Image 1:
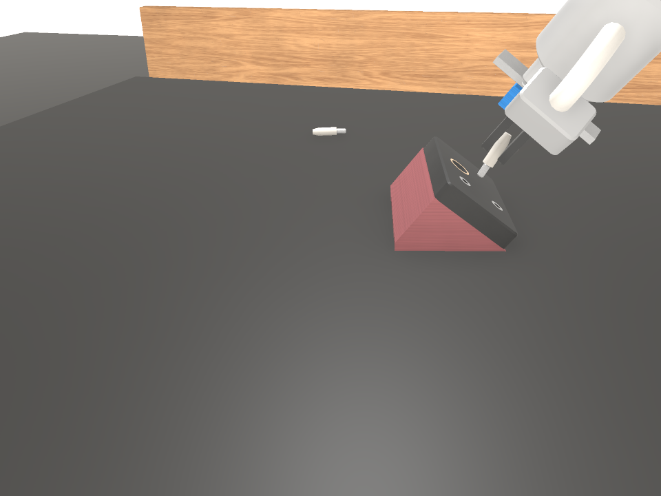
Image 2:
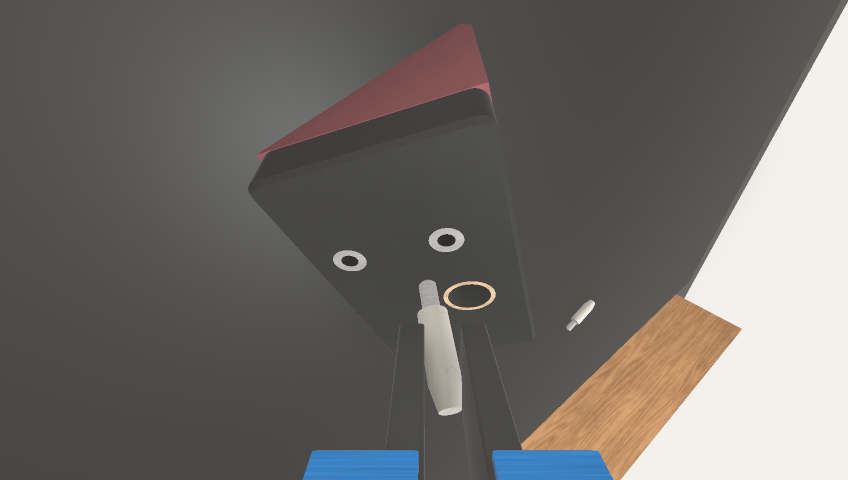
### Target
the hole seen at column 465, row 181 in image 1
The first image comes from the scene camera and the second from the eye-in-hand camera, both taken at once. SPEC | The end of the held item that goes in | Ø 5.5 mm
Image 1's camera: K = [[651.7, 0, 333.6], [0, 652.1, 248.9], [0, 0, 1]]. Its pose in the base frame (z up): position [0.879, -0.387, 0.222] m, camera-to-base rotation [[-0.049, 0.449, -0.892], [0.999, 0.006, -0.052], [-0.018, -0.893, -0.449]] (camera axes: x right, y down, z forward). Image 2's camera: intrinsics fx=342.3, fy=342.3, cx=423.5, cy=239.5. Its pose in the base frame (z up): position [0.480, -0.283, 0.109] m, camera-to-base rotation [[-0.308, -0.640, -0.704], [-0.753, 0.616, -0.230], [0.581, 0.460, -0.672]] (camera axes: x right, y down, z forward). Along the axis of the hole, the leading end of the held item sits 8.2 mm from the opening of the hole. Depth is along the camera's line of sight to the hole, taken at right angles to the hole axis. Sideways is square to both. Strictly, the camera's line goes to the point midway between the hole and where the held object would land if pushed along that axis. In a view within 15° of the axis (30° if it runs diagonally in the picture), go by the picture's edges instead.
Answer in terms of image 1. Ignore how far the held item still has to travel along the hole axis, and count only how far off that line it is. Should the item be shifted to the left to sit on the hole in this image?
Yes
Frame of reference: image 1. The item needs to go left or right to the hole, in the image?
Left
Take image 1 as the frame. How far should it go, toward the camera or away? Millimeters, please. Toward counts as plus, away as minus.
+12 mm
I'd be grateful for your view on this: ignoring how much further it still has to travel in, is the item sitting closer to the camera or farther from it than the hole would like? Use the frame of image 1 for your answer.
farther
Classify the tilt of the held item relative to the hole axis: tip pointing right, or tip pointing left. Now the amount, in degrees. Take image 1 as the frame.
8° right
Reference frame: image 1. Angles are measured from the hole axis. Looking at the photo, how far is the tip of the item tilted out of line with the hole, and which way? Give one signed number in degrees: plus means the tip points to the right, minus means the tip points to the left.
8°
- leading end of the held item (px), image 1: (479, 176)
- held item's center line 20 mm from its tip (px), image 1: (494, 154)
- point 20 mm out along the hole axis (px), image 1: (482, 161)
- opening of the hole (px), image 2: (446, 240)
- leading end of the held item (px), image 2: (426, 283)
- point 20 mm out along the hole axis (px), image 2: (449, 294)
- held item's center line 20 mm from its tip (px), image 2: (437, 341)
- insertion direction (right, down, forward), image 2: [0.00, -0.74, 0.67]
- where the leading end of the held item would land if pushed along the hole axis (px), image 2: (426, 262)
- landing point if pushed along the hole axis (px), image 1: (472, 184)
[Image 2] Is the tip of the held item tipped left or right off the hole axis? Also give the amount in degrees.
8° left
